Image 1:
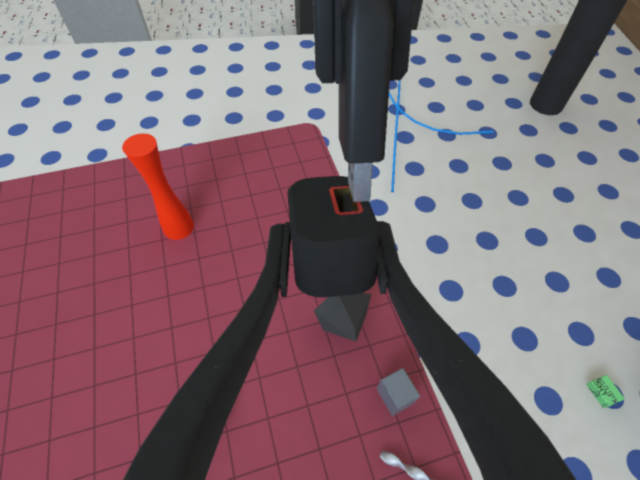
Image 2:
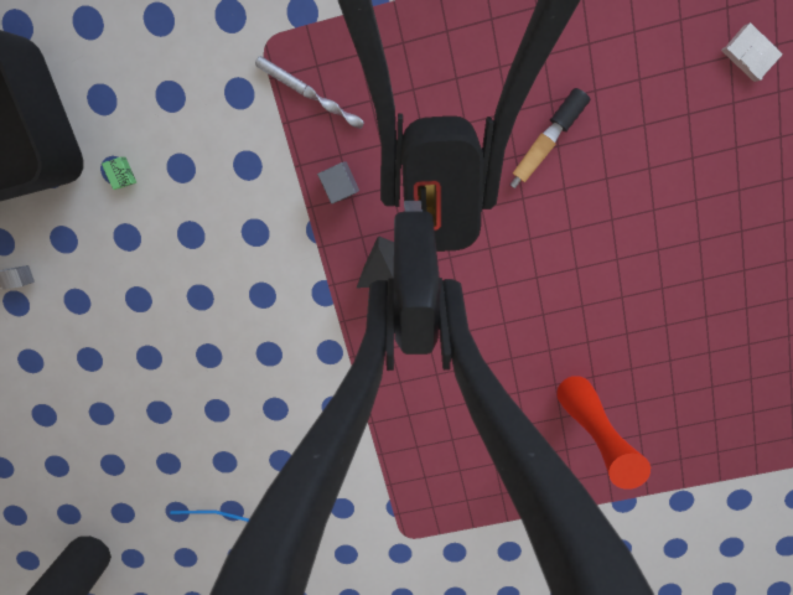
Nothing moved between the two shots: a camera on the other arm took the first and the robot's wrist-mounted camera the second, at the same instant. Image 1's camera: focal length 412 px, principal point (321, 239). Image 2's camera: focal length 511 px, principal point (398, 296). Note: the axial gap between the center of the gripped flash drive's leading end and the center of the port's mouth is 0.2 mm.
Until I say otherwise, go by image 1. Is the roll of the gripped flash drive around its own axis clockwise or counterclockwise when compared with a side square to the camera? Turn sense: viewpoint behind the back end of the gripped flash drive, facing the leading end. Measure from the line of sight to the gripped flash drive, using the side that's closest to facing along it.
counterclockwise
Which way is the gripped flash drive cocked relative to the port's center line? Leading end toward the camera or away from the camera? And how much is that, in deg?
0 degrees
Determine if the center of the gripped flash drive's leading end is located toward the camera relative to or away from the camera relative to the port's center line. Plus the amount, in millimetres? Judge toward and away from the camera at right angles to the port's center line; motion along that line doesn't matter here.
away, 5 mm
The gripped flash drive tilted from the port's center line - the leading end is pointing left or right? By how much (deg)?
0 degrees
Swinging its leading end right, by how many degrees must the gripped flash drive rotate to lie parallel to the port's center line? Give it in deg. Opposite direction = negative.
0
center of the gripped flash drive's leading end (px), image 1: (358, 190)
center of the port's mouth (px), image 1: (345, 199)
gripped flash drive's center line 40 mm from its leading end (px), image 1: (364, 24)
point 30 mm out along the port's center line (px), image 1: (346, 79)
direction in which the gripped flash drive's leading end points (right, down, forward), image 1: [0.02, 0.82, 0.58]
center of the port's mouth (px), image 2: (427, 206)
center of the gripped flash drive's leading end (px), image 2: (412, 220)
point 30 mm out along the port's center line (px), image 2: (433, 267)
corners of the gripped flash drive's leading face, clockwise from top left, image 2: (404, 200), (420, 200), (420, 239), (404, 239)
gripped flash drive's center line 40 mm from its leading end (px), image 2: (416, 310)
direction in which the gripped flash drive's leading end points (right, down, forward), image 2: [0.00, -0.60, 0.80]
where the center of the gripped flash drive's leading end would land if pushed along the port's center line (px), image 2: (412, 220)
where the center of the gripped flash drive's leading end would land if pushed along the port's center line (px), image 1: (358, 191)
